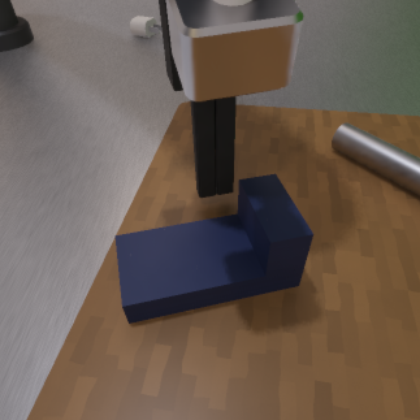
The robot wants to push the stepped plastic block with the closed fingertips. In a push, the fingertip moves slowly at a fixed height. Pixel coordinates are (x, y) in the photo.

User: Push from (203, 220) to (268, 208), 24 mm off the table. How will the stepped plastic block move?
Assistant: It slides, and turns clockwise by about 20° (seen from above).
